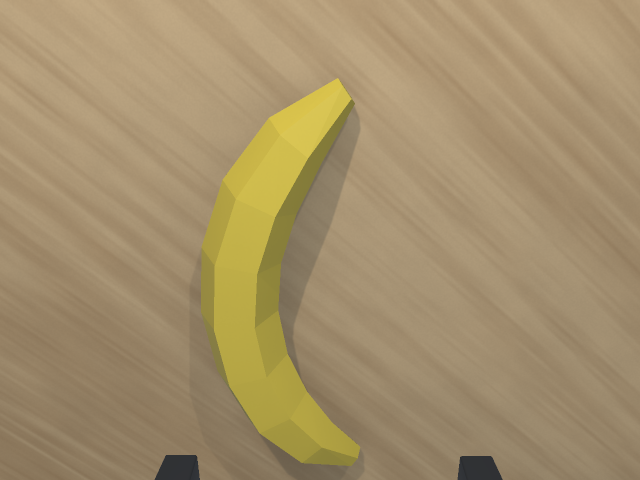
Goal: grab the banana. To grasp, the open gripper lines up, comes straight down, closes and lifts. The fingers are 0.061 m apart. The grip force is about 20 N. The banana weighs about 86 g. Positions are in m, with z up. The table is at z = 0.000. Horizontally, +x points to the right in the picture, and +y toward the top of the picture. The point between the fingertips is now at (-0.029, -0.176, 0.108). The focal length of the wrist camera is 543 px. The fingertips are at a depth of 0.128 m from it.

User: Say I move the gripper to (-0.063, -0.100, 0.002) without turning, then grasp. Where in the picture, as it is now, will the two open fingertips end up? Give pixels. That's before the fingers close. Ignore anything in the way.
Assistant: (153, 94) and (319, 93)

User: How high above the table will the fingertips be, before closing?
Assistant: 0.002 m

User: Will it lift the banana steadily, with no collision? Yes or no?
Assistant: No

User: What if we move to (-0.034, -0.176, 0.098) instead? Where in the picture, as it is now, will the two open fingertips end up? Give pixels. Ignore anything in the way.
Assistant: (187, 446) and (428, 447)

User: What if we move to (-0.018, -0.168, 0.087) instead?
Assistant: (254, 393) and (484, 394)

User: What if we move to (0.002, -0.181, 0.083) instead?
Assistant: (326, 423) and (544, 423)

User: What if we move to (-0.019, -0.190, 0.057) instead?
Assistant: (265, 391) and (449, 391)
